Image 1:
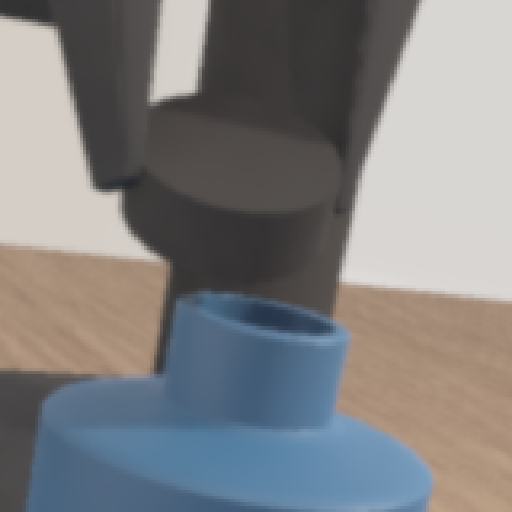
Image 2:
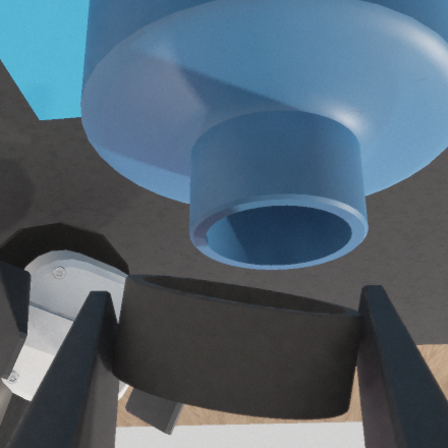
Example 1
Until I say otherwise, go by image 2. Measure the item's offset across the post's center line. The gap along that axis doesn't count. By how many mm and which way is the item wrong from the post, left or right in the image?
5.7 mm left
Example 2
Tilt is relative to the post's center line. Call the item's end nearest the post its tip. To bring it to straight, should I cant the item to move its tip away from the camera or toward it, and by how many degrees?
Tip away from the camera, 24°
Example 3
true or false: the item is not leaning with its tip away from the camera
true
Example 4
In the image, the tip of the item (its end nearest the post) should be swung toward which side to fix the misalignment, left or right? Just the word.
left
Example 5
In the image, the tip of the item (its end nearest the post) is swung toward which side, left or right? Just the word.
right
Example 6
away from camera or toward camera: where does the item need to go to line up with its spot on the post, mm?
away from camera, 10.6 mm
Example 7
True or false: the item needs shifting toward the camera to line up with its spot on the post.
False
